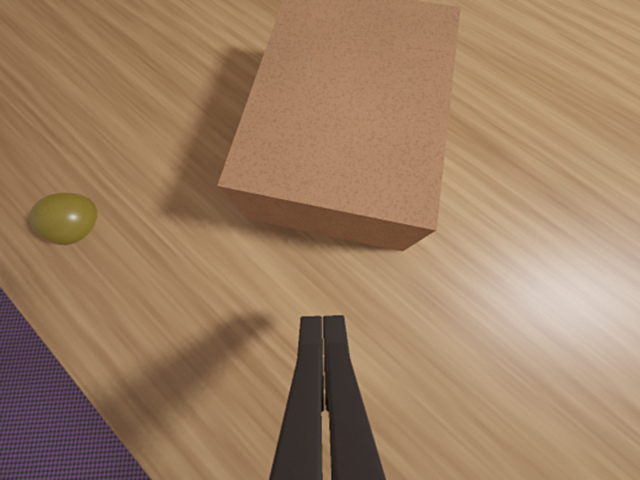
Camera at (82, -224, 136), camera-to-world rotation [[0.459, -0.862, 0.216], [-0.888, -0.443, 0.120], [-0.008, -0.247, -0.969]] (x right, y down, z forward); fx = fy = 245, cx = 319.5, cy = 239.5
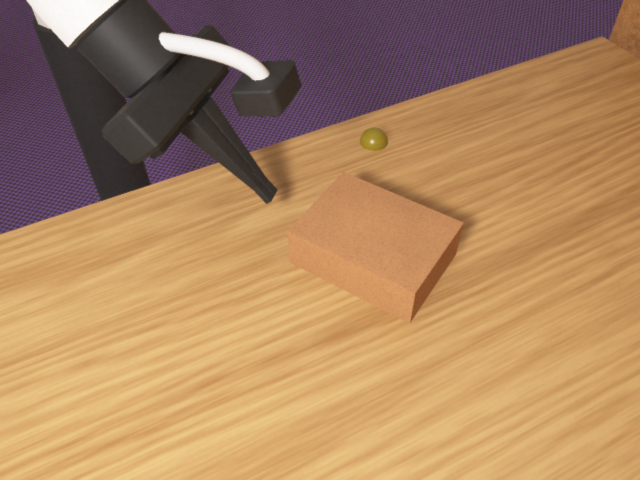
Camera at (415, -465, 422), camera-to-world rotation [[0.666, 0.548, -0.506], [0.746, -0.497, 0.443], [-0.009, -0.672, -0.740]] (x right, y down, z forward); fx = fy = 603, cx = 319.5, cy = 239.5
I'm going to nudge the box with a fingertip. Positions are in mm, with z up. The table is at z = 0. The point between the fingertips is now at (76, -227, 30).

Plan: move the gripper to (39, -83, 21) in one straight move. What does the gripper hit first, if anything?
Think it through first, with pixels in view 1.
Path of the gripper's tip: (322, 321) to (22, 246)
Height above the table: 30 mm to 21 mm
Nothing is in the way.
Answer: Nothing
